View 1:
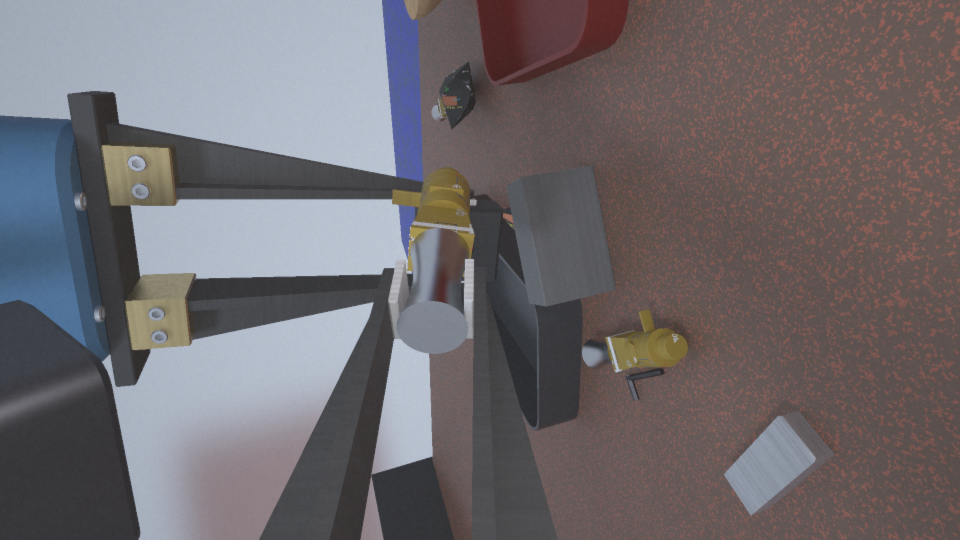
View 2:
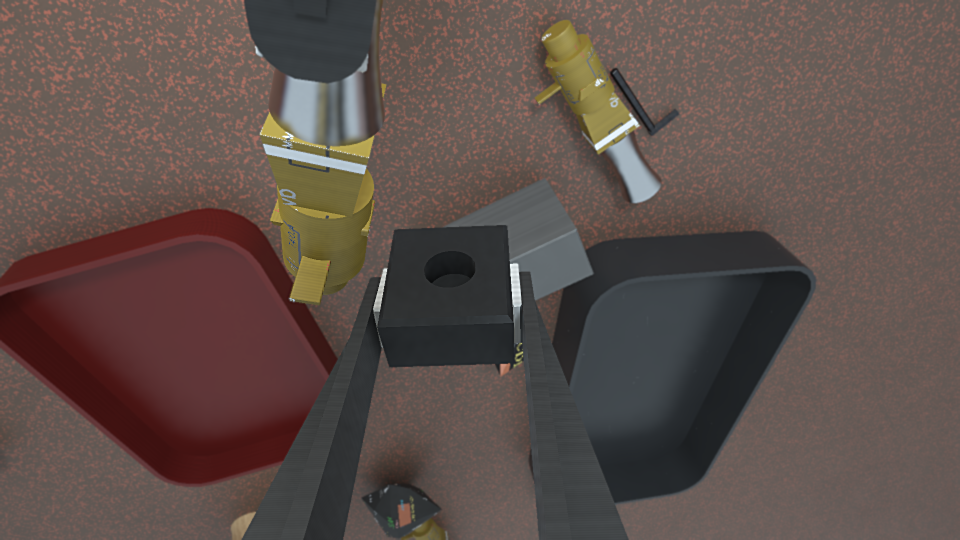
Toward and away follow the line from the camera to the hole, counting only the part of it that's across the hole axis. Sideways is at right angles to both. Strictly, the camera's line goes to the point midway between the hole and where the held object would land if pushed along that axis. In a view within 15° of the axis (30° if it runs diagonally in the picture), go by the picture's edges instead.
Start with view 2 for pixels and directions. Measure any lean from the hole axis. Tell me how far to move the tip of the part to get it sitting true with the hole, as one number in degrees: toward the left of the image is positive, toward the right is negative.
-13.9°
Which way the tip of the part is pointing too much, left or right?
It points too much to the left.
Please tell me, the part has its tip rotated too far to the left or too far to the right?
Too far to the left.
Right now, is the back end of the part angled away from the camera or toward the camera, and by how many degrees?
Toward the camera, 13.8 degrees
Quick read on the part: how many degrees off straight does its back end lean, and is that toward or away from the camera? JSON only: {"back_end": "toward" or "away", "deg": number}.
{"back_end": "toward", "deg": 13.8}
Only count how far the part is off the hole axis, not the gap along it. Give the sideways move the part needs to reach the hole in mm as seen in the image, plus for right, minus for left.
+27 mm
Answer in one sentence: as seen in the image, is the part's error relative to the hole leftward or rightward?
Its error is leftward.
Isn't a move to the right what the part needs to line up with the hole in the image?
Yes
